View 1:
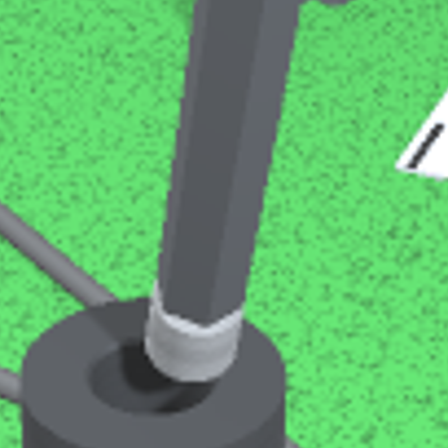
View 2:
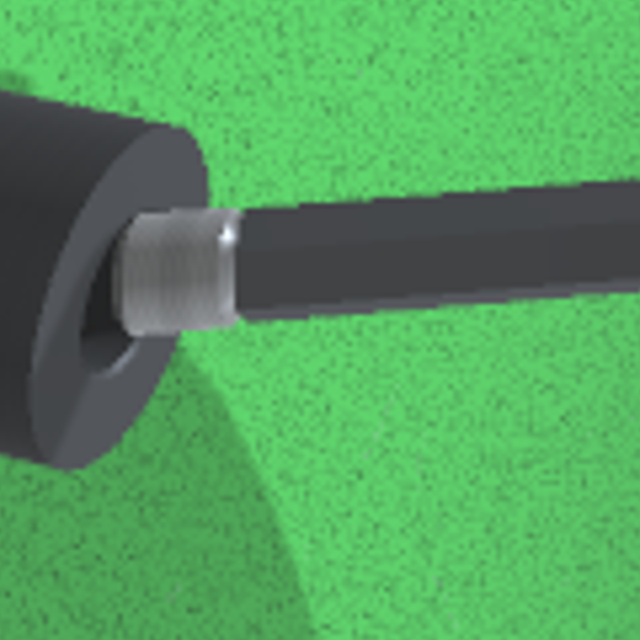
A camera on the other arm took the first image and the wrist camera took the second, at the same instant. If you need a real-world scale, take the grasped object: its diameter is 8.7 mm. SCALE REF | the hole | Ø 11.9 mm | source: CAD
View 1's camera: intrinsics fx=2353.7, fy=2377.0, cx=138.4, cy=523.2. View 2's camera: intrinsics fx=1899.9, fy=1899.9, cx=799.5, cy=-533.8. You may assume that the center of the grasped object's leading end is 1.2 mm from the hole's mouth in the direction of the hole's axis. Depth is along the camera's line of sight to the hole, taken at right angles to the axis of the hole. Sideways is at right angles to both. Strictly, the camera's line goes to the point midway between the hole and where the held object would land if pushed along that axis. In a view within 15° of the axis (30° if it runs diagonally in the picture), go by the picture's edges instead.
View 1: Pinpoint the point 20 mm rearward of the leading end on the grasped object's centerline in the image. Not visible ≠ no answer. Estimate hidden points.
[212, 215]

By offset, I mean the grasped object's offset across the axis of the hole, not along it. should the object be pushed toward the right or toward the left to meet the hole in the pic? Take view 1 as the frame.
toward the left

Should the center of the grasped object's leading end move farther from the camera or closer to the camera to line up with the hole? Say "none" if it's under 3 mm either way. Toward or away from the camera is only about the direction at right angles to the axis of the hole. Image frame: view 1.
none

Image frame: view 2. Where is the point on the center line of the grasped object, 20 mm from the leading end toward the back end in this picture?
[384, 254]

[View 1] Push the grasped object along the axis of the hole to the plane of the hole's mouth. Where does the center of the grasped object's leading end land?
[189, 361]

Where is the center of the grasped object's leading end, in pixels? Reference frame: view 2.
[124, 275]

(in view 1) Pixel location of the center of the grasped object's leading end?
[189, 351]

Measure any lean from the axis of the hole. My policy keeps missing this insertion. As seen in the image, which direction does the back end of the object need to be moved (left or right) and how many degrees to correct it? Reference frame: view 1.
Left, 5 degrees

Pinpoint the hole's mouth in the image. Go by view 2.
[127, 292]

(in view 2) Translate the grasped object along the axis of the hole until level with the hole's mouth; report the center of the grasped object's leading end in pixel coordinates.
[110, 272]

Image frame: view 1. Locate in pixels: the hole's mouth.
[152, 374]

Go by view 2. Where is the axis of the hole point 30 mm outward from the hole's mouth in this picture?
[482, 372]

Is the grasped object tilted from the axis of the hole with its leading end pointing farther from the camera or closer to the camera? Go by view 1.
farther

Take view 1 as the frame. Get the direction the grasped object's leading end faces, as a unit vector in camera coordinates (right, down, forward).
[-0.08, 0.54, 0.84]

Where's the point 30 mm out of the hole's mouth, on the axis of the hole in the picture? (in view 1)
[150, 95]
